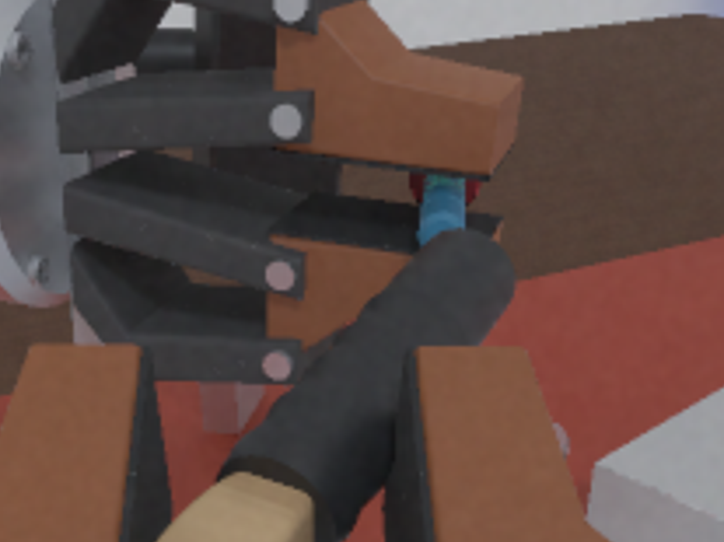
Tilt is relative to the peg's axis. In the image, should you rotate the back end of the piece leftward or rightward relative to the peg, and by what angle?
Rightward, 19.7°
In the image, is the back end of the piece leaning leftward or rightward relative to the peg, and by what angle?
Leftward, 19.7°
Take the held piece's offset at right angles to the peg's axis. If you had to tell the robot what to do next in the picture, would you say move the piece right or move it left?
I'd say move it left.
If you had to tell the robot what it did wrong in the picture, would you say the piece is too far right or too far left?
I'd say it's too far right.
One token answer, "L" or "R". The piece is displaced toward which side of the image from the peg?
R
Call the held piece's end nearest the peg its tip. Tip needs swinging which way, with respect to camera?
Away from the camera.
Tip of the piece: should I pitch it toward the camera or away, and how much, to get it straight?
Away, 7.2°
